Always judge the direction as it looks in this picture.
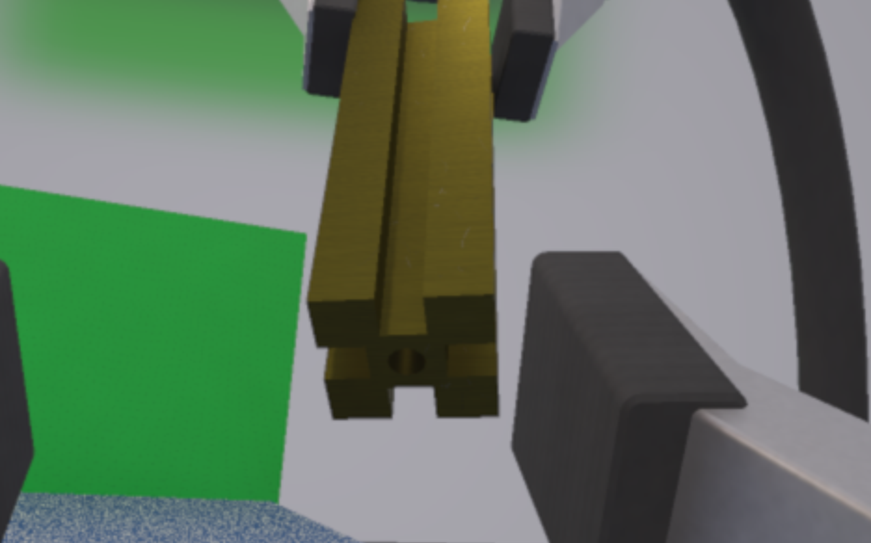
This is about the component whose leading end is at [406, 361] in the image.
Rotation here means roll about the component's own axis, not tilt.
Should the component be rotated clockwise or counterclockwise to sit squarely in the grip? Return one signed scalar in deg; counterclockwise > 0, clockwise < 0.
-14
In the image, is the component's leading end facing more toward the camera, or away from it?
Toward
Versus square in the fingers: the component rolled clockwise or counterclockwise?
Counterclockwise
